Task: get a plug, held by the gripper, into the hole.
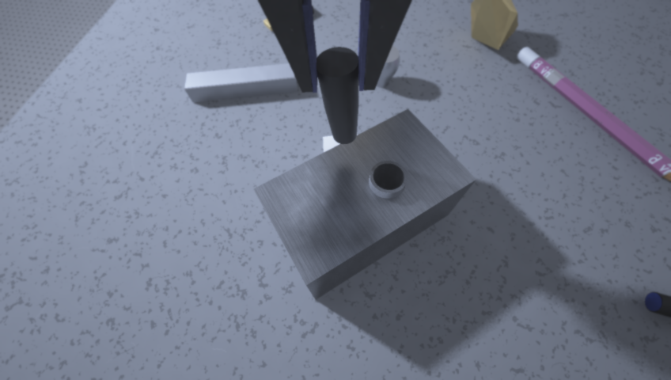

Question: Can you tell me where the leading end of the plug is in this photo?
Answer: (344, 134)
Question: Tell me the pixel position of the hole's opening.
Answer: (388, 176)
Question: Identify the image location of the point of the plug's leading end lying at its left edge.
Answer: (332, 133)
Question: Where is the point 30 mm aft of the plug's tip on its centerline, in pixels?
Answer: (339, 83)
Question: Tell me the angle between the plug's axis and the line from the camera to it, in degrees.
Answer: 38 degrees
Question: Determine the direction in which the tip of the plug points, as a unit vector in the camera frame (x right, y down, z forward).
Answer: [0.10, 0.46, 0.88]
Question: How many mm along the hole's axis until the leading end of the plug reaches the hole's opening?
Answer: 12.1 mm
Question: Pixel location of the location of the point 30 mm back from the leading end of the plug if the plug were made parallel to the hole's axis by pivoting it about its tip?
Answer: (344, 83)
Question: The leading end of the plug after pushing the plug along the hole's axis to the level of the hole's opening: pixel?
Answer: (344, 149)
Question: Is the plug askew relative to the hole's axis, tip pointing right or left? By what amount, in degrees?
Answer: right, 4 degrees
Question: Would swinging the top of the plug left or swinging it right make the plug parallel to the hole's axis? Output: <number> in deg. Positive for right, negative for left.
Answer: +4
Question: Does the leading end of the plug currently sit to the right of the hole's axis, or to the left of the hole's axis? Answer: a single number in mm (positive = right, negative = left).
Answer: -22.4
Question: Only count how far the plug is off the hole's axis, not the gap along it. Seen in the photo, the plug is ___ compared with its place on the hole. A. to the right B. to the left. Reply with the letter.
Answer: B
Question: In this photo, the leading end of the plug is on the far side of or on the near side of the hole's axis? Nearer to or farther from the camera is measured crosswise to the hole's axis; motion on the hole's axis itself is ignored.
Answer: far side
